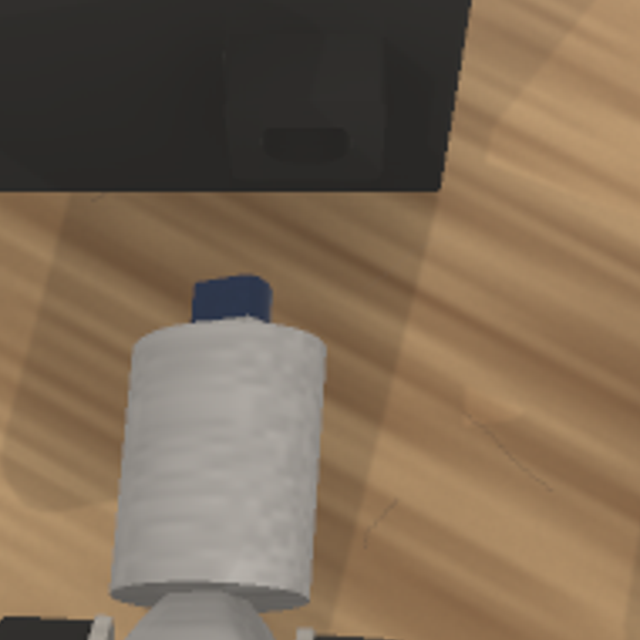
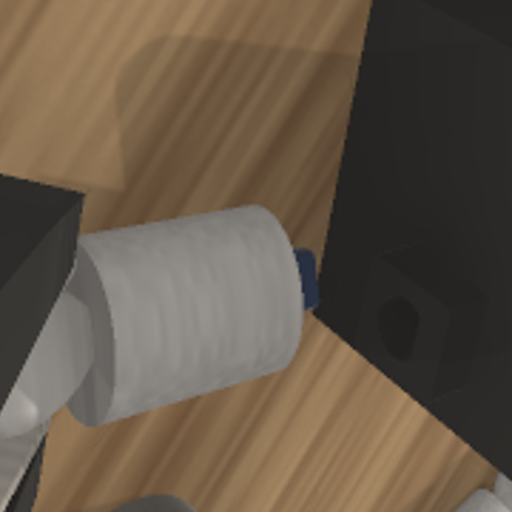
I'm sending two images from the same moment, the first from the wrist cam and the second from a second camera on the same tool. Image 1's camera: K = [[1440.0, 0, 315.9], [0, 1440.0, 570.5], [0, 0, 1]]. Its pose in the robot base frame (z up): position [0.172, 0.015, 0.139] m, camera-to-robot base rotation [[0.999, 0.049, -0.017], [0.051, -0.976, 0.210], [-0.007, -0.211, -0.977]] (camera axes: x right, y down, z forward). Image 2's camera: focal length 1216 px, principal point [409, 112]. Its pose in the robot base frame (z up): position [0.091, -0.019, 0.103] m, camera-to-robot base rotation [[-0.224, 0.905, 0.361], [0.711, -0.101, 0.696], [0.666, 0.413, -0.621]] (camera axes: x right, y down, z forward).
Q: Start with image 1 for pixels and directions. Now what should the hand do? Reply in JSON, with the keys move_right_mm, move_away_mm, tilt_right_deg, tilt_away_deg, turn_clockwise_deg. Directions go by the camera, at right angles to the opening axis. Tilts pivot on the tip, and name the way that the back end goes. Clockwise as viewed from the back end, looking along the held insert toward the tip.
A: {"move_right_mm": 6.3, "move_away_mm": -6.5, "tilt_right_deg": 3, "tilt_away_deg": 0, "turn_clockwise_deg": 28}
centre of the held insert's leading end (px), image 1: [233, 286]
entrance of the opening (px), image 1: [305, 142]
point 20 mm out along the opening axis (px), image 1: [304, 357]
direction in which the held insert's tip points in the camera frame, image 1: [0.06, -0.98, 0.21]
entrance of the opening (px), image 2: [400, 329]
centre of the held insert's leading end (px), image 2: [306, 277]
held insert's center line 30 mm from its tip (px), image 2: [67, 334]
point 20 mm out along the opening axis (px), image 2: [265, 377]
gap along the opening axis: 10.9 mm
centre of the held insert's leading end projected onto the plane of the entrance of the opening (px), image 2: [376, 256]
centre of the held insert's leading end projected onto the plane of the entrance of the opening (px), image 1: [235, 176]
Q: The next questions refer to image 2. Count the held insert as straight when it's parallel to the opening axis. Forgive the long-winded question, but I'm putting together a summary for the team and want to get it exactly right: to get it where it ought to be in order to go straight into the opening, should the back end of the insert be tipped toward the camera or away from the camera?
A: Away
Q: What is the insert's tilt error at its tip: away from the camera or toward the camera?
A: The tip is off by 2° away from the camera.
